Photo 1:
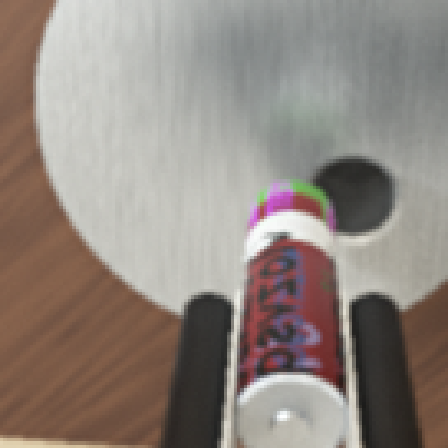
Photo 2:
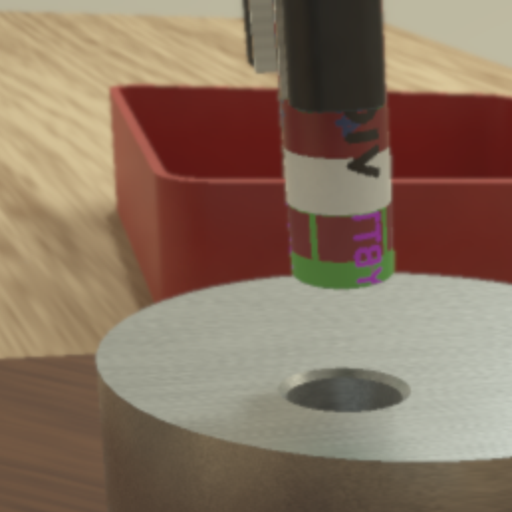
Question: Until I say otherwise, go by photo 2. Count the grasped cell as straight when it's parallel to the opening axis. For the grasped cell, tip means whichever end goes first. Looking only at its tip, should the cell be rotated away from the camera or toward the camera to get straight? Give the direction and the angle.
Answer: Toward the camera, 5°

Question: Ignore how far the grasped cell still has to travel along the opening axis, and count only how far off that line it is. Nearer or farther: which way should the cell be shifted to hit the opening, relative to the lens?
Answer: Nearer

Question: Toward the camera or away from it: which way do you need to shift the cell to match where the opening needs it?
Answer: Toward

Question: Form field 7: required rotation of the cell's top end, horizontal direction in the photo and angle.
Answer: Right, 3°

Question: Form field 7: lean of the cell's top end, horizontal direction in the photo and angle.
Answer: Left, 3°

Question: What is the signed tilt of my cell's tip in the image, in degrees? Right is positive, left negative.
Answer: 3°
